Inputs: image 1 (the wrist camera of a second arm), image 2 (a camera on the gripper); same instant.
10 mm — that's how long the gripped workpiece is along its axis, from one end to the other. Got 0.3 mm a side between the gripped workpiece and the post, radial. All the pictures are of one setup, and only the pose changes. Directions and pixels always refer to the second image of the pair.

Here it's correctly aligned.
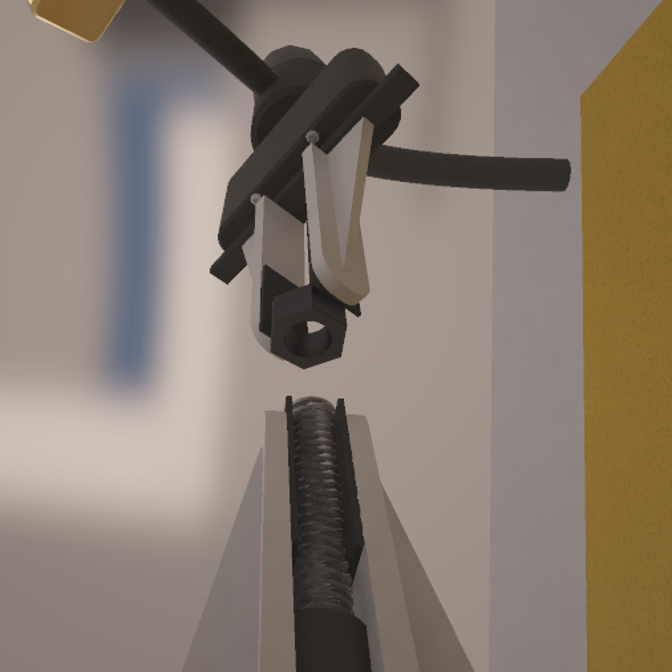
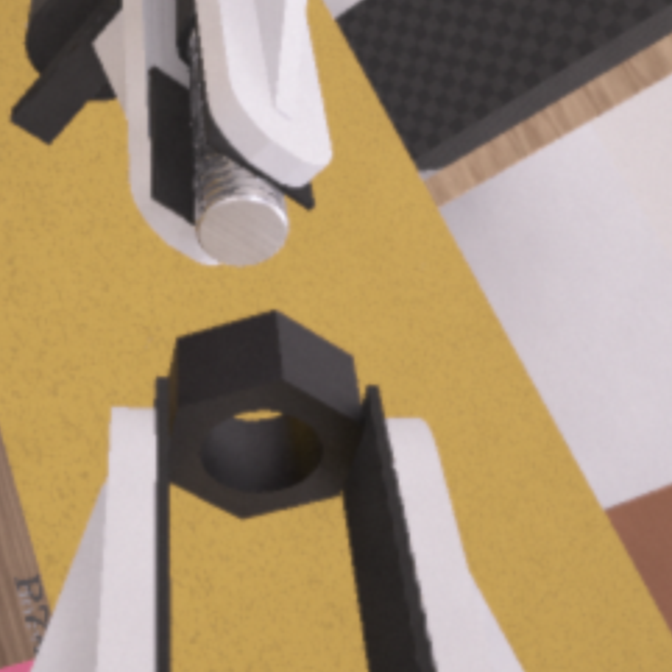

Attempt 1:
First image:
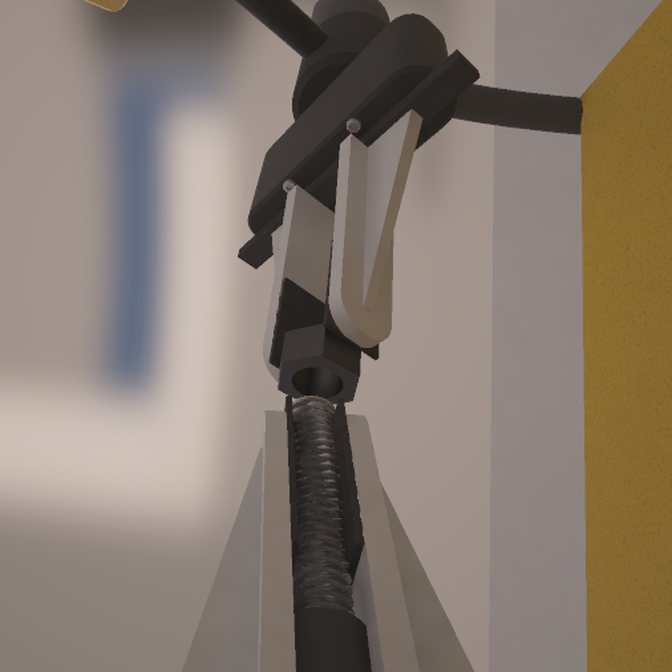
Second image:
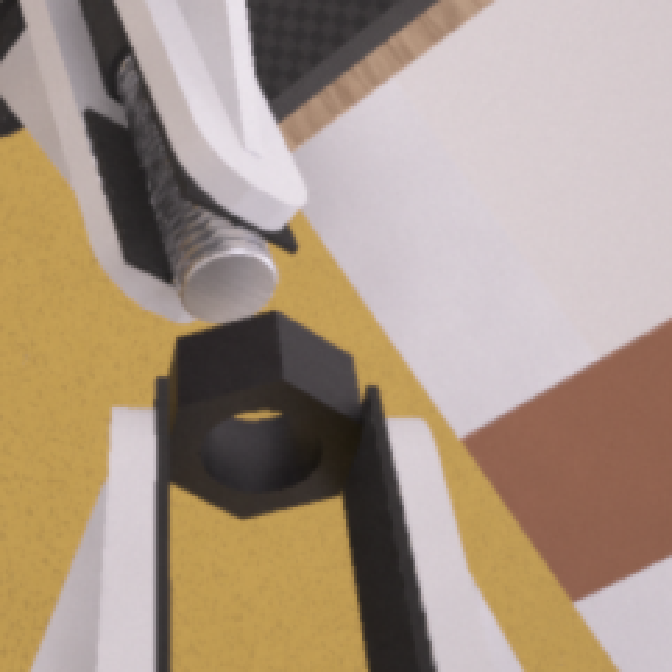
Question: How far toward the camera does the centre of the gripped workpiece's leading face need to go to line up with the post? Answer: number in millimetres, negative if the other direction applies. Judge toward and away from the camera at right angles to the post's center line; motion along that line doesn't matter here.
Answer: 3
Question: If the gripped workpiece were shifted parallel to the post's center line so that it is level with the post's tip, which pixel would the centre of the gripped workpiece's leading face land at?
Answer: (230,308)
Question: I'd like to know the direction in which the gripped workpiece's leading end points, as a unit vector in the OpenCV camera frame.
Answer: [0.01, -0.60, 0.80]
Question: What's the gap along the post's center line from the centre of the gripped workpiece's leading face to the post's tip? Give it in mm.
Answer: 11 mm

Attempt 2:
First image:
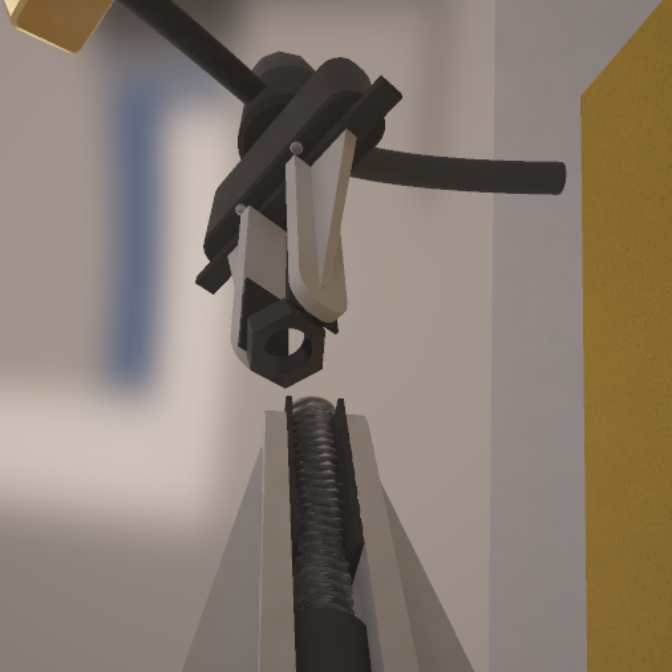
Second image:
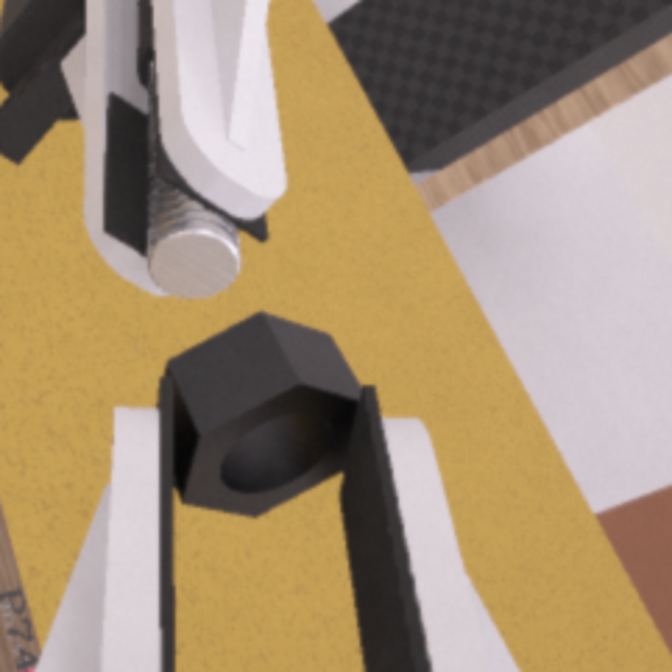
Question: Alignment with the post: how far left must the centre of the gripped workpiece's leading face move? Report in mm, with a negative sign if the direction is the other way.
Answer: 5
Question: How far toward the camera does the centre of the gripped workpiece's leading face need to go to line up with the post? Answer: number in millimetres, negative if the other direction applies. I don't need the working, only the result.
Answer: -3
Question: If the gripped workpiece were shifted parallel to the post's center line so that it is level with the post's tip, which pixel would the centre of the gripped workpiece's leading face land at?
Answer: (230,248)
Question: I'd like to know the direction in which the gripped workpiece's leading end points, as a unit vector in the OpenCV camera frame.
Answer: [-0.32, -0.63, 0.71]
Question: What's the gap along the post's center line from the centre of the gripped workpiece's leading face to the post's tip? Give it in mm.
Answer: 22 mm

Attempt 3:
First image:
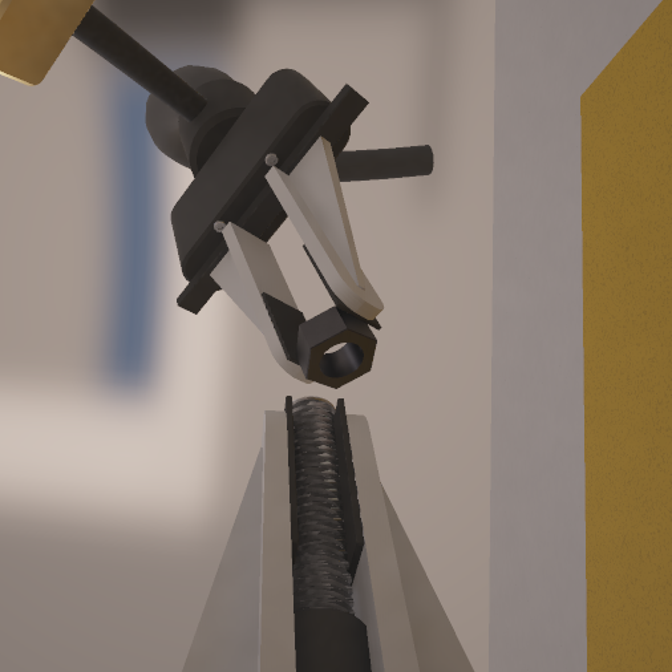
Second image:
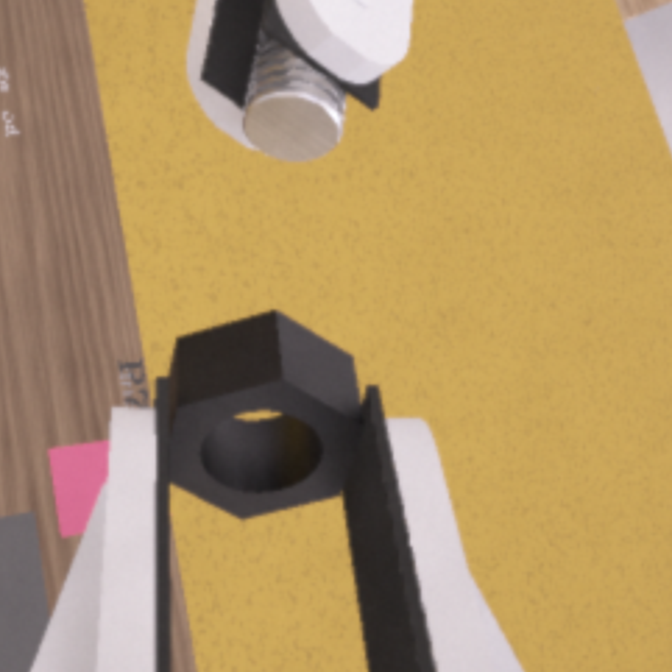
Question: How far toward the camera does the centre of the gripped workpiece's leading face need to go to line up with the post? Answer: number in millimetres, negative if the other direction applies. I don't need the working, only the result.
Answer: 13
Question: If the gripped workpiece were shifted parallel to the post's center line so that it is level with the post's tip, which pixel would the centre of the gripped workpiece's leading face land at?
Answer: (282,200)
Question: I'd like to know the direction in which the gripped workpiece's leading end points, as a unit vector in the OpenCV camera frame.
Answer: [0.01, -0.60, 0.80]
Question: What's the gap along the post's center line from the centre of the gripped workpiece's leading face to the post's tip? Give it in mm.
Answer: 26 mm

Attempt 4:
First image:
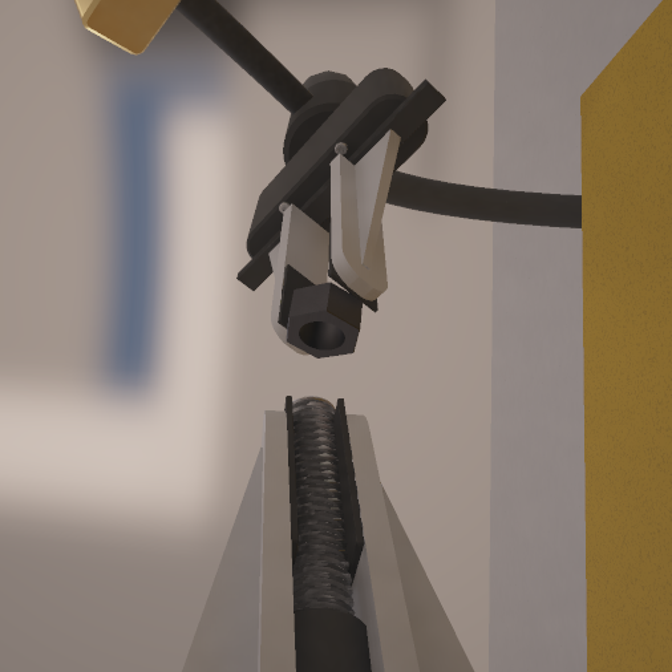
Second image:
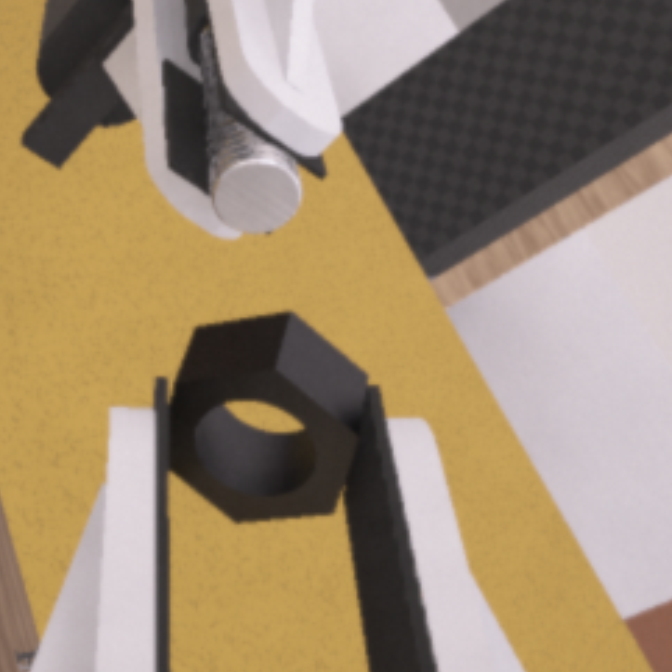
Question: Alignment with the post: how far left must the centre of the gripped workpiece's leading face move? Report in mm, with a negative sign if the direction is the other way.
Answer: -1
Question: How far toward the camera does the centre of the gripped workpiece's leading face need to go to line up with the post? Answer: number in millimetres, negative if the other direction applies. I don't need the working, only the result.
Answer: 5
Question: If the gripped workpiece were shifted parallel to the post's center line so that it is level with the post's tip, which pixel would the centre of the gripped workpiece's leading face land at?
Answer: (252,231)
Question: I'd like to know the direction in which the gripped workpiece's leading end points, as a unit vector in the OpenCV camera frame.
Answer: [0.26, -0.48, 0.84]
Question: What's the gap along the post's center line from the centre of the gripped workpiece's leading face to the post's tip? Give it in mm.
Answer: 30 mm
